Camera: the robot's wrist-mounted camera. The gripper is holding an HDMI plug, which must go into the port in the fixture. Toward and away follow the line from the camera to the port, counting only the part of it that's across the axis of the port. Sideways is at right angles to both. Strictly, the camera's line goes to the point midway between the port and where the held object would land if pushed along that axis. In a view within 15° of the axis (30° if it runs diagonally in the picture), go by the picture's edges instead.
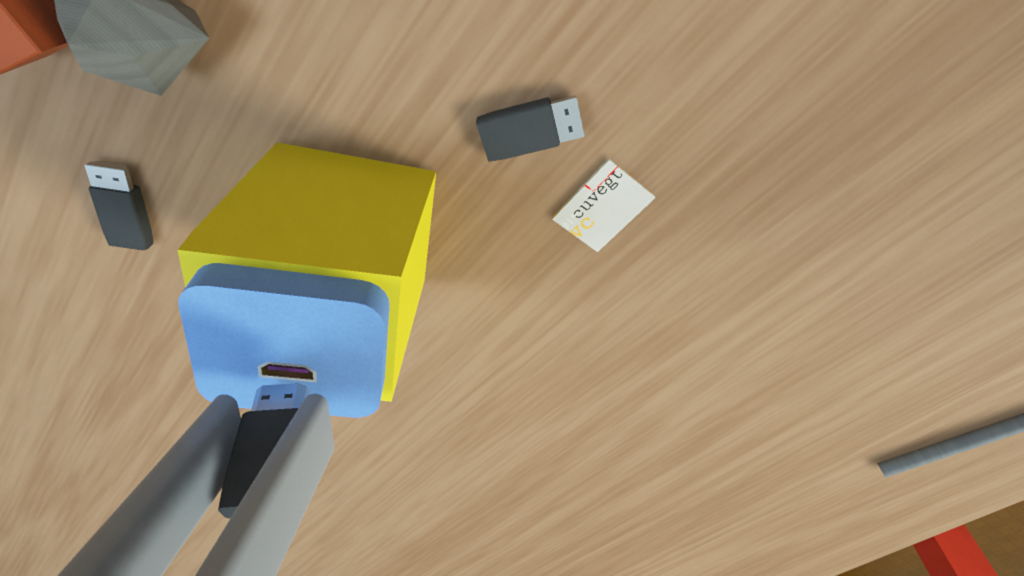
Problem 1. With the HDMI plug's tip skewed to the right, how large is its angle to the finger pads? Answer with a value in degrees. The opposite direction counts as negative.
-4

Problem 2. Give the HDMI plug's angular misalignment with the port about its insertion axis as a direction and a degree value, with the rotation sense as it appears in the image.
anticlockwise 11 deg

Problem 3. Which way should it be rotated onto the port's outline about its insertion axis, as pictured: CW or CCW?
CW

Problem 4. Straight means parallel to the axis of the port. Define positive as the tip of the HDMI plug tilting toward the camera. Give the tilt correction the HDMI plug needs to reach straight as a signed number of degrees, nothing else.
-8

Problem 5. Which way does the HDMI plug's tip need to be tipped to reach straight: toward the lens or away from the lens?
Away from the lens, by 8°.

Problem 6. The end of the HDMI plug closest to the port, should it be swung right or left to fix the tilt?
It should be swung right.

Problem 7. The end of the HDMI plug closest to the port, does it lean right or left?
It leans left.

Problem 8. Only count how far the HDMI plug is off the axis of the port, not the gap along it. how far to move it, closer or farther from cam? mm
closer, 2.1 mm

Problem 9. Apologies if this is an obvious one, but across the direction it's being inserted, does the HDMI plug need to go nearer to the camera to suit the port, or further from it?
nearer
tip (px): (282, 387)
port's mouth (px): (287, 371)
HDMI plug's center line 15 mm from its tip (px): (271, 435)
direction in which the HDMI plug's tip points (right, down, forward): [-0.08, -0.73, 0.68]
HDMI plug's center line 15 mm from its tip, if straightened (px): (266, 430)
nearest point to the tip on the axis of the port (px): (282, 383)
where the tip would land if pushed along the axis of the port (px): (286, 376)
